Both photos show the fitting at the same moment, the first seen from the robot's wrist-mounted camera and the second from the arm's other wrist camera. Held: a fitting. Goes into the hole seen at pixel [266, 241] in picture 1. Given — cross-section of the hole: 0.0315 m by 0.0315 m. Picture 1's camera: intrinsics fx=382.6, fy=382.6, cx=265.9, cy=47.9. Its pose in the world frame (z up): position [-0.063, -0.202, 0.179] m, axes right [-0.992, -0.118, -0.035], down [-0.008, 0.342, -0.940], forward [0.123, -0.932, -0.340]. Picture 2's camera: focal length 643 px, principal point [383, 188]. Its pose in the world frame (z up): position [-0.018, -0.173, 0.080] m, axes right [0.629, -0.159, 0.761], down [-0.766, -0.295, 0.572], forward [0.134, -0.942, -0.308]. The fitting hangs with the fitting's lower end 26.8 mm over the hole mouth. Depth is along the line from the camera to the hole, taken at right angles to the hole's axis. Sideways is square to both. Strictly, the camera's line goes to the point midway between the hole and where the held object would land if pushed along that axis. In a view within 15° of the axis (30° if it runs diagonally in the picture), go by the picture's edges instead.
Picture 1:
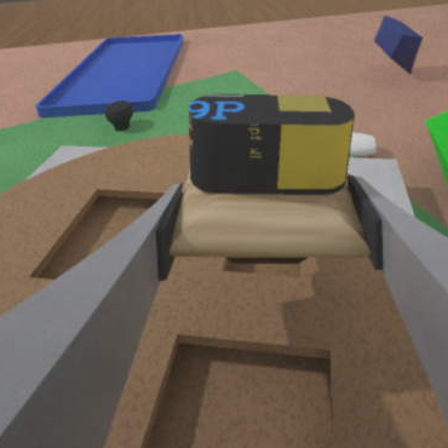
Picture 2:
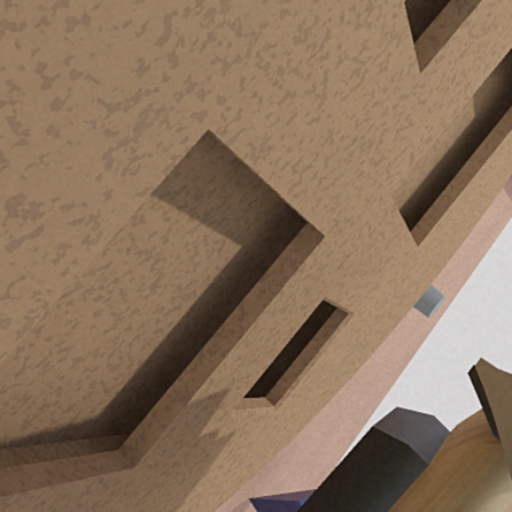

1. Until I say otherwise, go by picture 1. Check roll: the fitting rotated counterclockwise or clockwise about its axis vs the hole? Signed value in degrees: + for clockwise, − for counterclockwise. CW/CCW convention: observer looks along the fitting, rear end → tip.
-9
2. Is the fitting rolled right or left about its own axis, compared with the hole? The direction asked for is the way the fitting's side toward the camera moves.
right
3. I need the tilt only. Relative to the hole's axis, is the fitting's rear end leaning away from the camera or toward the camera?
away
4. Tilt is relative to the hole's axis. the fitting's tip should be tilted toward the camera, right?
no
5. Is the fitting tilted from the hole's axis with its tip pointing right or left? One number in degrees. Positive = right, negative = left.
-5
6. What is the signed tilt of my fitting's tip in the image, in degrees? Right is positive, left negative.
-5°
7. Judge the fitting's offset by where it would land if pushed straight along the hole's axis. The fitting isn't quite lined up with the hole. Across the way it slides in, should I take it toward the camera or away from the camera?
away
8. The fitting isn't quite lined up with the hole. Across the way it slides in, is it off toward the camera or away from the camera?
toward
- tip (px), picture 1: [265, 239]
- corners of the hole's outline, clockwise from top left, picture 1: [238, 213], [302, 216], [300, 275], [224, 269]
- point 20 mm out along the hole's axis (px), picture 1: [264, 205]
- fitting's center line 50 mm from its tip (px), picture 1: [271, 117]
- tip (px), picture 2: [350, 455]
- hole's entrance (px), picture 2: [298, 359]
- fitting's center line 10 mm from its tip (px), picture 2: [386, 494]
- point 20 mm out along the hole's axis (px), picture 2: [358, 414]
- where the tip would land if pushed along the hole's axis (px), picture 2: [255, 366]
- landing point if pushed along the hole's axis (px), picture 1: [267, 292]
